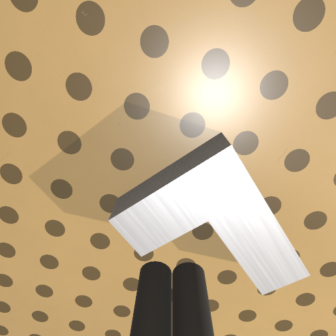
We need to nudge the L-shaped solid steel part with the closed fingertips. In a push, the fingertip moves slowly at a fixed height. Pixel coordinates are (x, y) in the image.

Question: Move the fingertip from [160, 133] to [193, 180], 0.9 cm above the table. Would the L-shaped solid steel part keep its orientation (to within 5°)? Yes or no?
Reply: Yes
